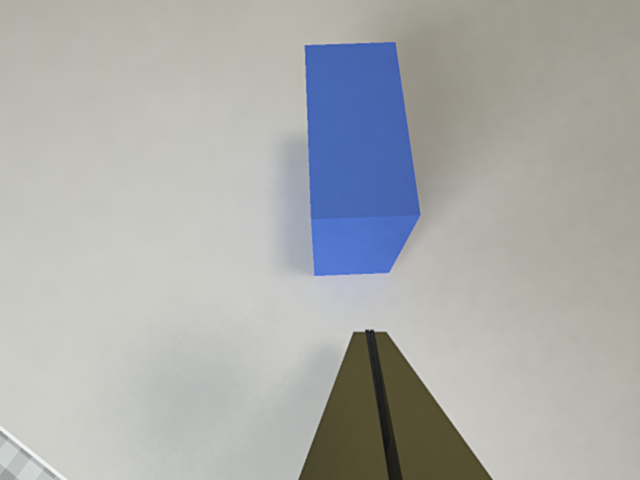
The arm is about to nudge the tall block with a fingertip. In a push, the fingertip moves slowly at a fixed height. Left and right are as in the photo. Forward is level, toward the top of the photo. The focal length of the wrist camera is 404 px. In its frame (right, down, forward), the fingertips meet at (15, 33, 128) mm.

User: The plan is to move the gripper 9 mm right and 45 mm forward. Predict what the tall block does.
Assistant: It slides, and turns counterclockwise by about 10° (seen from above).

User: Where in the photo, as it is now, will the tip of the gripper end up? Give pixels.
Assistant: (387, 215)

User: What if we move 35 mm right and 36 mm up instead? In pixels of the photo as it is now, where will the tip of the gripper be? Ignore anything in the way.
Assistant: (535, 326)

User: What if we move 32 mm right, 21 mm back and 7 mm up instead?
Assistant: (488, 418)
